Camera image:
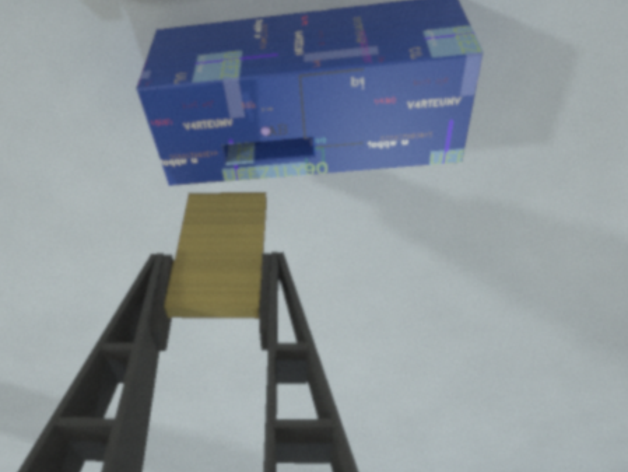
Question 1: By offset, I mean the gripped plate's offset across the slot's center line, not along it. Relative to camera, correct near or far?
Near

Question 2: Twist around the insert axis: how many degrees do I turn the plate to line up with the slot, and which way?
4°, counterclockwise

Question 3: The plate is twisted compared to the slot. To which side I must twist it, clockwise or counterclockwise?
Counterclockwise

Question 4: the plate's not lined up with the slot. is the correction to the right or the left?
to the right

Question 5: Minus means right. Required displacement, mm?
-9.5 mm

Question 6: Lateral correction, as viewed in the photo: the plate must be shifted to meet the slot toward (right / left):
Right
